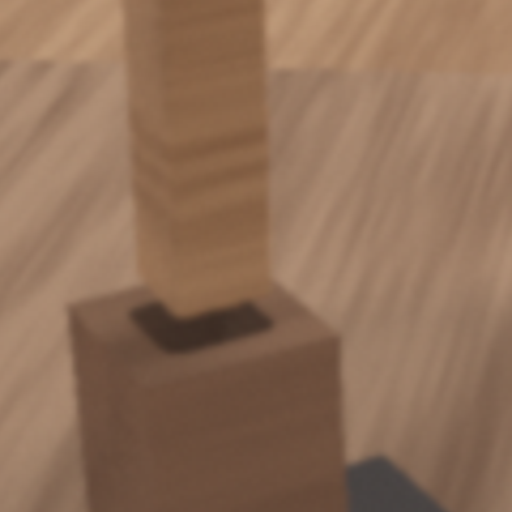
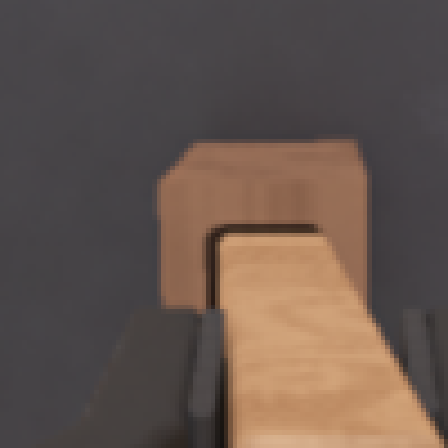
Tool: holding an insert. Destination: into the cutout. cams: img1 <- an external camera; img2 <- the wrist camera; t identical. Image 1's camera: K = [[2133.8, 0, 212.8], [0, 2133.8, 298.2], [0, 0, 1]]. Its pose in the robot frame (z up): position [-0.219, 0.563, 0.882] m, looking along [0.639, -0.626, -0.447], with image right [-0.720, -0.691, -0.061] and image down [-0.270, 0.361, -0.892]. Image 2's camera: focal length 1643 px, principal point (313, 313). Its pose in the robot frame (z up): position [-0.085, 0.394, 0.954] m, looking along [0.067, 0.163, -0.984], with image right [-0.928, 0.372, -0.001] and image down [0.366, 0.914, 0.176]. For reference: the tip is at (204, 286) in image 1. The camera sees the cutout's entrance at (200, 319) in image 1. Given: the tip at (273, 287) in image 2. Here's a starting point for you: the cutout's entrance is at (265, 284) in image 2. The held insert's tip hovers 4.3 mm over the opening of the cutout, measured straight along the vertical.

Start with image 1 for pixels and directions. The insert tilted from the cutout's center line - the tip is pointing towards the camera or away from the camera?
away
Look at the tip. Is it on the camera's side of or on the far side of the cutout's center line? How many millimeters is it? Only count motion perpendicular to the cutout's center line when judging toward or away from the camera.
camera's side, 0.9 mm
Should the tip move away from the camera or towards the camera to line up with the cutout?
away
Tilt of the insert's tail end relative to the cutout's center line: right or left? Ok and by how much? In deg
right, 2°
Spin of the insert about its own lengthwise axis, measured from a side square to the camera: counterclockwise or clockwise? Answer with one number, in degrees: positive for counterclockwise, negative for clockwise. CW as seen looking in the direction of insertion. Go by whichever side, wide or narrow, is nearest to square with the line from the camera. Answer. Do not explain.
23
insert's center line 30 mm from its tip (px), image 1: (194, 30)
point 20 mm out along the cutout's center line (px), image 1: (188, 150)
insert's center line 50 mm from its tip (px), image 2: (301, 390)
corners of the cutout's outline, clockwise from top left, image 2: (203, 225), (324, 223), (325, 342), (206, 343)
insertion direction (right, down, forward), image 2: [0.00, -0.18, 0.98]
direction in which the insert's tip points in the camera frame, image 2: [-0.07, -0.17, 0.98]
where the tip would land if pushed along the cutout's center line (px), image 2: (274, 281)
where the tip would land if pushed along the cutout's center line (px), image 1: (206, 322)
